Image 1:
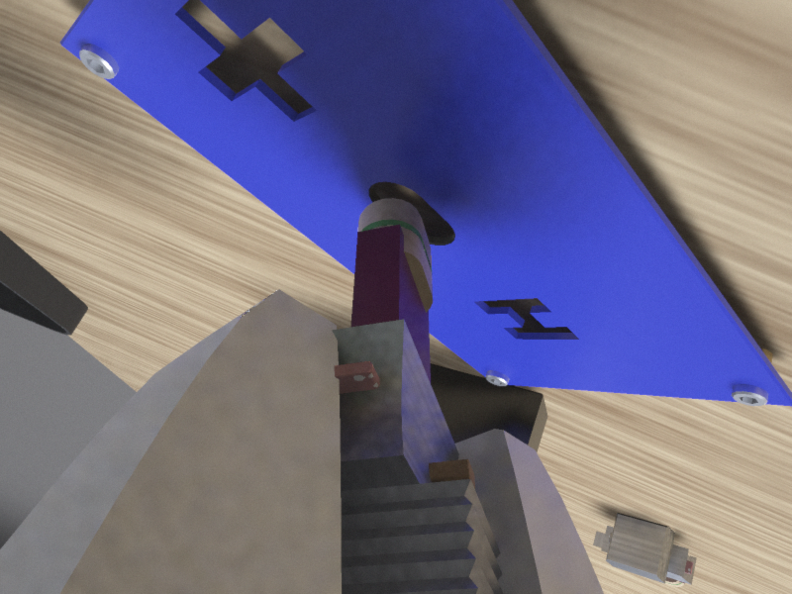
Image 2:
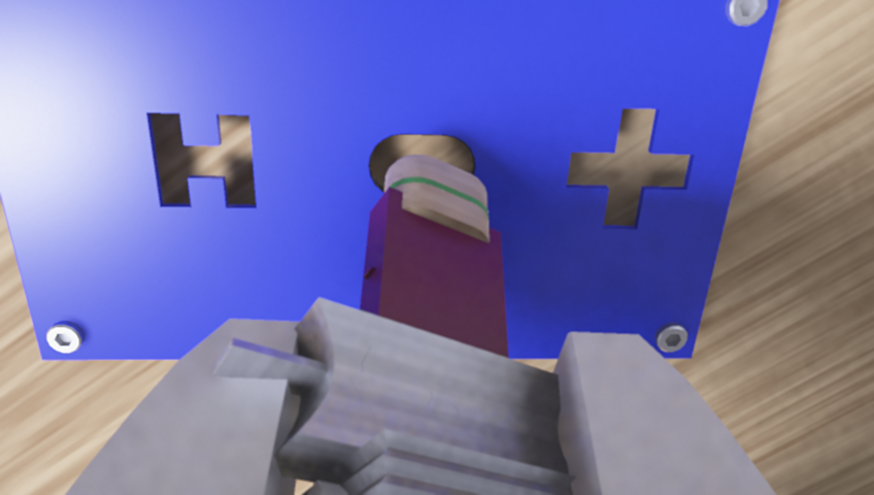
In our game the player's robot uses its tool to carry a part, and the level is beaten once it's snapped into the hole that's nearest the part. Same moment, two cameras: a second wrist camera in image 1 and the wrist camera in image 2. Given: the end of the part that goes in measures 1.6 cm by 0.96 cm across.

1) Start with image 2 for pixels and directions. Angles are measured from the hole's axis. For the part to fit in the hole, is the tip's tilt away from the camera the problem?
No
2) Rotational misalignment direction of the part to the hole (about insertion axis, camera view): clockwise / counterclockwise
clockwise
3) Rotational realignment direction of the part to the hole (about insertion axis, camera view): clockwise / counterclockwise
counterclockwise
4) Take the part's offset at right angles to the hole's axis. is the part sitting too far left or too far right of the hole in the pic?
too far right
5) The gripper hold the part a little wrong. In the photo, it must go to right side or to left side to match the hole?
Left side
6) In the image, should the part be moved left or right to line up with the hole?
Left
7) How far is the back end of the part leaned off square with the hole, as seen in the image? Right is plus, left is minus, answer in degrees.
-7.8°
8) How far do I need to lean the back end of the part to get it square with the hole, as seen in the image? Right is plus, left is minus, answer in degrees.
7.8°
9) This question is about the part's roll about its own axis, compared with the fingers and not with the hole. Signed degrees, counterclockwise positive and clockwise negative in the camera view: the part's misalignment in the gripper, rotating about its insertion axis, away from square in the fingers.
-27.4°
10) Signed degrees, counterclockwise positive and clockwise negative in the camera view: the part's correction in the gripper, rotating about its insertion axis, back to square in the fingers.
27.4°
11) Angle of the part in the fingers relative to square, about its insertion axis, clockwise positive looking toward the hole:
+27.4°
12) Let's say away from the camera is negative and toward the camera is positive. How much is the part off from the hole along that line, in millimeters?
-1.4 mm
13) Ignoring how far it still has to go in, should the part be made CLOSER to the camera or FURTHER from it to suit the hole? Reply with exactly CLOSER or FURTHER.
CLOSER
